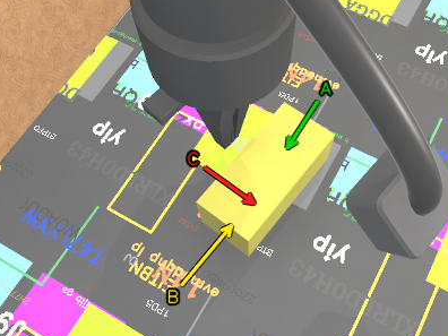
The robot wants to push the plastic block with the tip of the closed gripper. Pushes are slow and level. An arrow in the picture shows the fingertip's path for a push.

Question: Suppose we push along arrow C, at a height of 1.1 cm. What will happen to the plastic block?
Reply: It slides, and turns counterclockwise by about 25° (seen from above).
